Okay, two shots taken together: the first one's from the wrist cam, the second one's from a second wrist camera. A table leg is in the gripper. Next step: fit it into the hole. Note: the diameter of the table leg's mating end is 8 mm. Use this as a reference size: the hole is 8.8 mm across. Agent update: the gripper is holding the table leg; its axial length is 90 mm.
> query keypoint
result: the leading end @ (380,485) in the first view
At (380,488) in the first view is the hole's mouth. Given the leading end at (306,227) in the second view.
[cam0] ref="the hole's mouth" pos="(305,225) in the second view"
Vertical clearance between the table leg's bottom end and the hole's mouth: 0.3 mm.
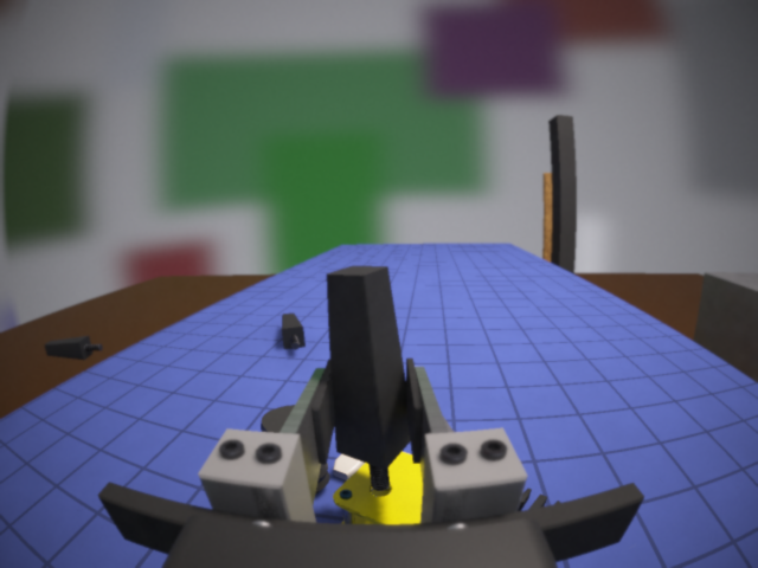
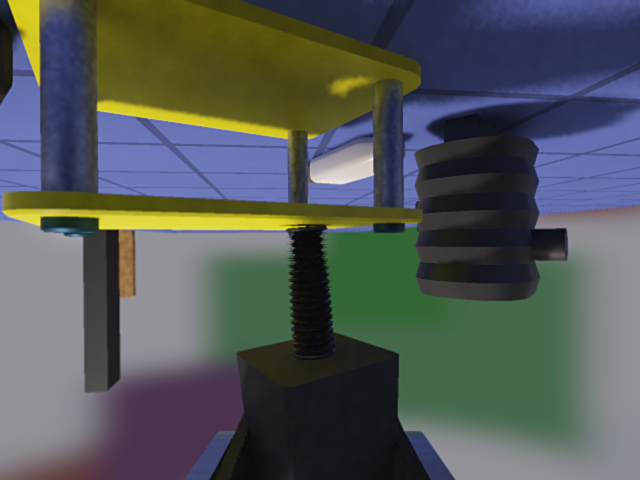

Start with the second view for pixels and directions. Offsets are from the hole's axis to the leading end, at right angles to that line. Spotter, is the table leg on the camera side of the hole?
No
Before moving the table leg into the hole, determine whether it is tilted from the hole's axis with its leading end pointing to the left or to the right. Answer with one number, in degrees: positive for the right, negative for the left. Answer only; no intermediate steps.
-3
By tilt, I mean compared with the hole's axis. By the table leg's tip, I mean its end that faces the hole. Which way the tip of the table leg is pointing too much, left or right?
It points too much to the left.
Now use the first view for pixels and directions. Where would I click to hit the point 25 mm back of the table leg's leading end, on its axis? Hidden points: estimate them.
(375,440)
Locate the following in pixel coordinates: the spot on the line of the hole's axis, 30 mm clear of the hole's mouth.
(378,433)
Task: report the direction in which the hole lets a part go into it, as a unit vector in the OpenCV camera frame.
[0.03, 0.98, 0.21]
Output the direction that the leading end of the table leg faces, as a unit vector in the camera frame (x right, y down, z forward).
[0.08, 0.97, 0.21]
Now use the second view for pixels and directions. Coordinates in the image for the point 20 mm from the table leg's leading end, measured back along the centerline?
(312,336)
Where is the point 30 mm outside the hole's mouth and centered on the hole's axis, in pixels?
(307,393)
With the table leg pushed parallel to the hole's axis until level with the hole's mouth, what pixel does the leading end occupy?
(306,225)
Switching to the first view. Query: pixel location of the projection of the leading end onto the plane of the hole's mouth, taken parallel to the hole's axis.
(380,485)
